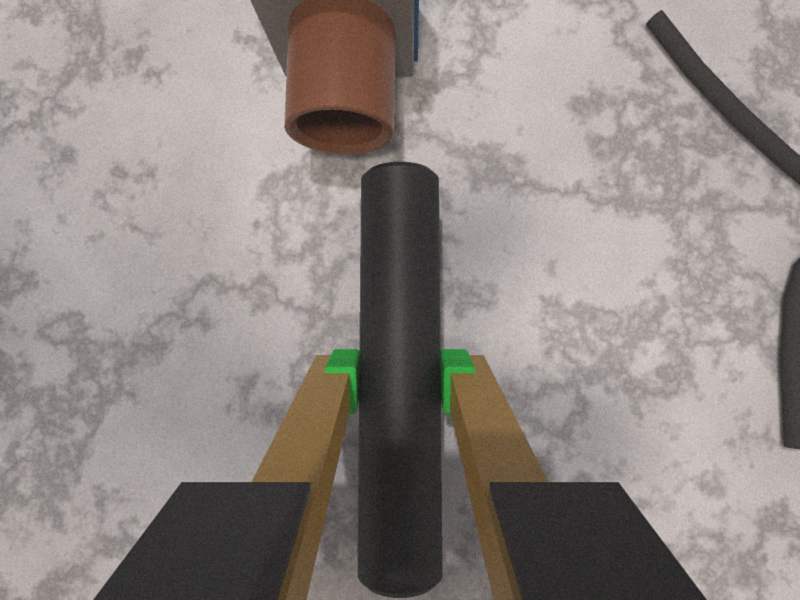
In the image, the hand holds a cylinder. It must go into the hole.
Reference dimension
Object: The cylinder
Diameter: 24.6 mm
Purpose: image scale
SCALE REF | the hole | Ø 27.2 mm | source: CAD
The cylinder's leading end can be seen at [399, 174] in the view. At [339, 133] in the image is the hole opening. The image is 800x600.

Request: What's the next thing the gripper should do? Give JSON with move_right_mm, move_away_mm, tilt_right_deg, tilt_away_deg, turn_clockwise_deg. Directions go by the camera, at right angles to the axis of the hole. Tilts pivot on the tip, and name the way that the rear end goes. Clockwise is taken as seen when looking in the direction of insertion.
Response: {"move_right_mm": -19.4, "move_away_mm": 2.1, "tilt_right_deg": -1, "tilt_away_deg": 0, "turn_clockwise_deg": 0}
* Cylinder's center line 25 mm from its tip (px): [399, 252]
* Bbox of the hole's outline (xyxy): [296, 113, 382, 150]
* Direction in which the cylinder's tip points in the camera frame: [0.00, -0.99, 0.11]
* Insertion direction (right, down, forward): [0.02, -0.99, 0.11]
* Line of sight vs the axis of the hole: 66°
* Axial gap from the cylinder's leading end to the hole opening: 1.33 cm
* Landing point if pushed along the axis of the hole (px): [400, 133]
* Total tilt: 1°
